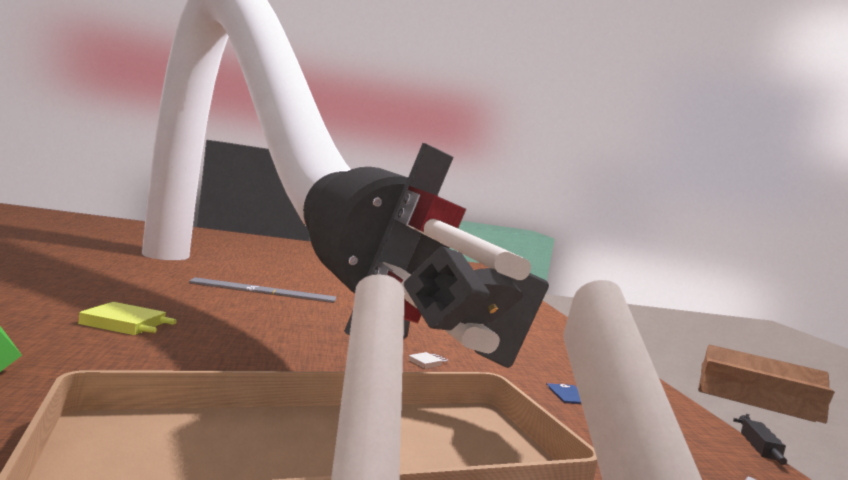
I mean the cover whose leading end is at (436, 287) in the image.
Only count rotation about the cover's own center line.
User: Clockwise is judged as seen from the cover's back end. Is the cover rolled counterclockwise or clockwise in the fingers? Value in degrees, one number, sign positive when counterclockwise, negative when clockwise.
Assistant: 27

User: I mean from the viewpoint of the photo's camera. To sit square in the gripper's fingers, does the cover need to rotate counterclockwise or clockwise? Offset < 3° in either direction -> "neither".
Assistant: Counterclockwise
